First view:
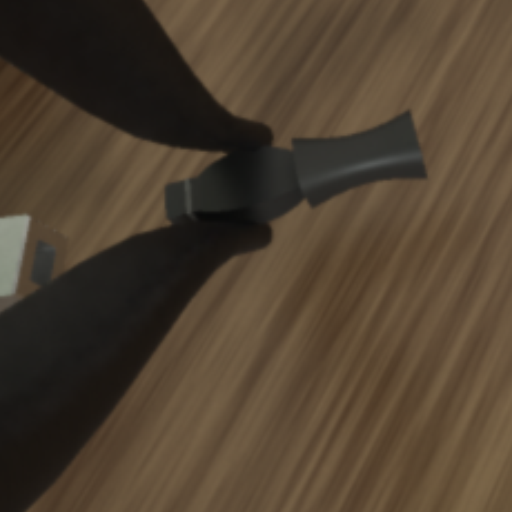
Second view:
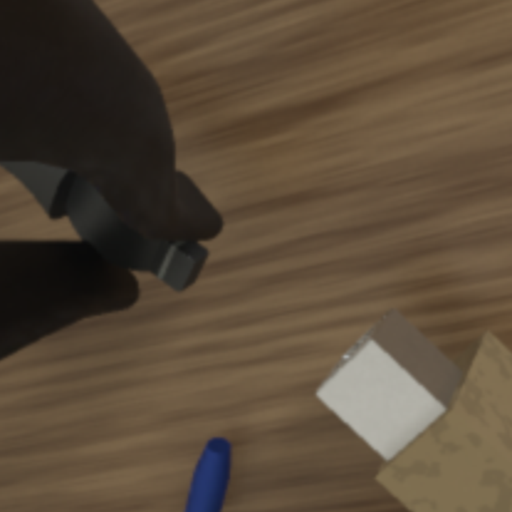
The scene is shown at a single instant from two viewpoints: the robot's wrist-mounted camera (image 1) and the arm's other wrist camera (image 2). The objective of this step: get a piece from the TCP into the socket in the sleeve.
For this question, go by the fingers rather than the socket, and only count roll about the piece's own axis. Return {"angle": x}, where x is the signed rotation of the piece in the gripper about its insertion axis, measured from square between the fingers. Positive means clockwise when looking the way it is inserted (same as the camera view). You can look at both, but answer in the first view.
{"angle": 30}

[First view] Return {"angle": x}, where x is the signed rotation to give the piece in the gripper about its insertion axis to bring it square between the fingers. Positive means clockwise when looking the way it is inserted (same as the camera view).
{"angle": -30}

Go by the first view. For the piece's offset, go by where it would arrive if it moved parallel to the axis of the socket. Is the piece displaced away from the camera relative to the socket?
No

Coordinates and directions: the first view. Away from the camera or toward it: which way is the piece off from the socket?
toward

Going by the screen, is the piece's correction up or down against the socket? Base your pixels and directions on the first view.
The correction is down on the screen.

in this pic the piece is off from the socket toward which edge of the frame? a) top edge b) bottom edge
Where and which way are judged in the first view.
a

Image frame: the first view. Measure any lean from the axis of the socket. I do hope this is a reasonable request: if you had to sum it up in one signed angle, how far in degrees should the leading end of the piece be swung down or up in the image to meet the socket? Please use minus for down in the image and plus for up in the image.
+8°

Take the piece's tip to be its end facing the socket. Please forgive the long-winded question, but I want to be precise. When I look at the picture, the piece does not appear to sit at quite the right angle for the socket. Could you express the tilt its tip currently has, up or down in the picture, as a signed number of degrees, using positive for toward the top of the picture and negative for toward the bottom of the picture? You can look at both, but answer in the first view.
-8°

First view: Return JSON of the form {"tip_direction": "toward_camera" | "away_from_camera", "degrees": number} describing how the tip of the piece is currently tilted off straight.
{"tip_direction": "toward_camera", "degrees": 8}
